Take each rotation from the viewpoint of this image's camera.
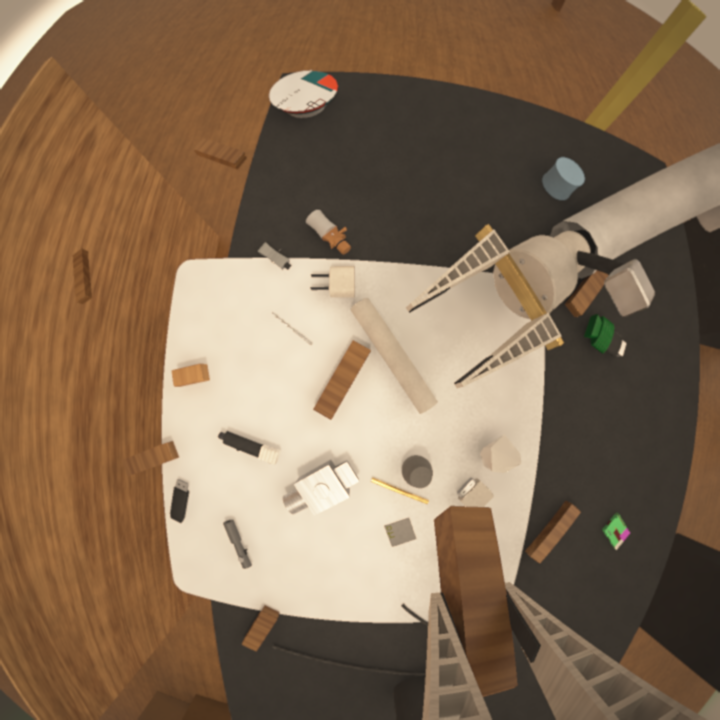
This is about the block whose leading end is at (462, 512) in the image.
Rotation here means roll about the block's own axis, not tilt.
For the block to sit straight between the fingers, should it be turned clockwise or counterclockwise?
counterclockwise

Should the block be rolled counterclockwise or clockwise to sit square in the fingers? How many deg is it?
counterclockwise, 16.7°
